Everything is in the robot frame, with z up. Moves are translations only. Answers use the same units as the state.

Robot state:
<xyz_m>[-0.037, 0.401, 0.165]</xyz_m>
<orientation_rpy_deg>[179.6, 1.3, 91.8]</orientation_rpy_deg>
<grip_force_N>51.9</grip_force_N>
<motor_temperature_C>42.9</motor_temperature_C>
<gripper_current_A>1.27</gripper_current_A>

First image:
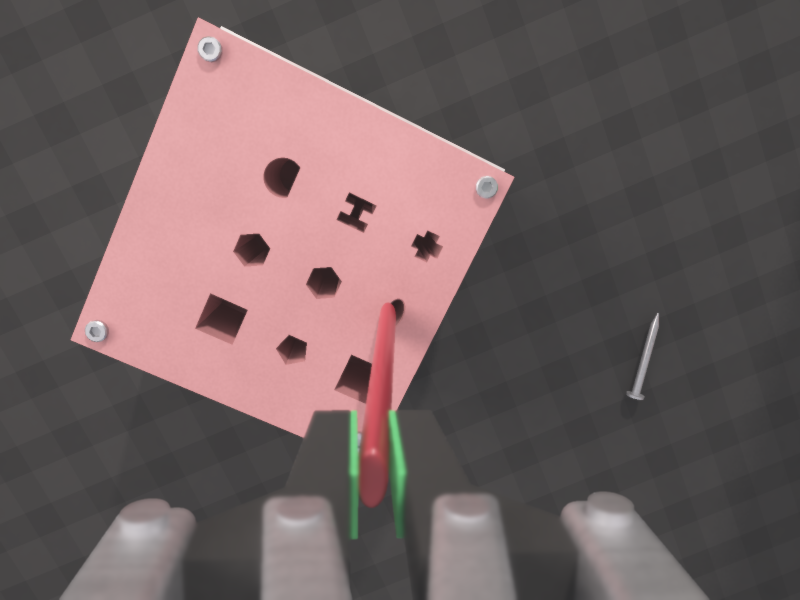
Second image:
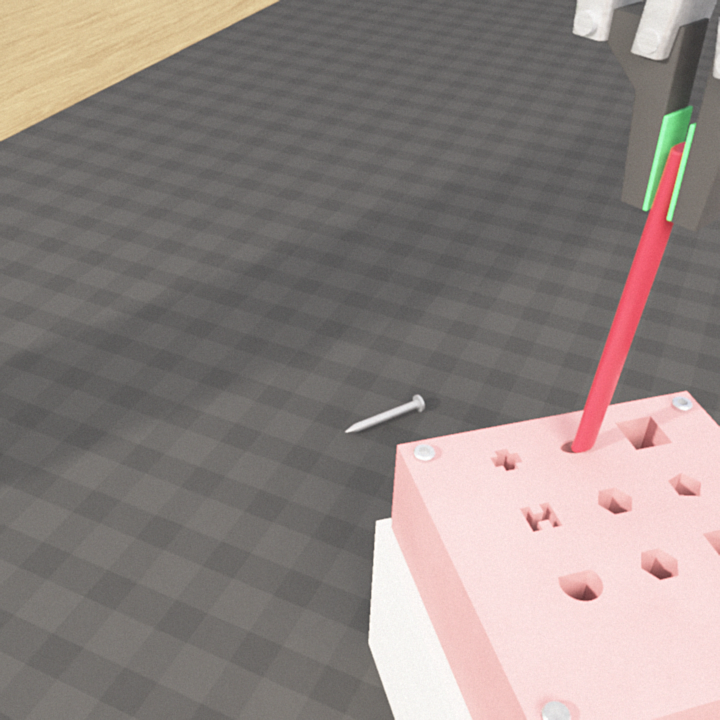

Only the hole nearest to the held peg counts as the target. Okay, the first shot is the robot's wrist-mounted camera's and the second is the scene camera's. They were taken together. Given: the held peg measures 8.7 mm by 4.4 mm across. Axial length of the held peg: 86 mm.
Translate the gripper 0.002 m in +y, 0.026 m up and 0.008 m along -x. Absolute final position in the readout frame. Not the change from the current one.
[-0.045, 0.403, 0.191]
